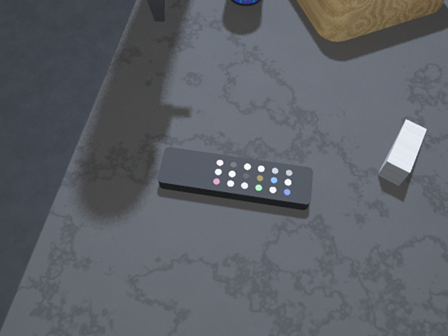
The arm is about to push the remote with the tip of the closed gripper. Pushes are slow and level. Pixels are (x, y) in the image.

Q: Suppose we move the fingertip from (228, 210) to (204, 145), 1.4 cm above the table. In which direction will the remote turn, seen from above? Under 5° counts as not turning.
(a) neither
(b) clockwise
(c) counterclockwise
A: b
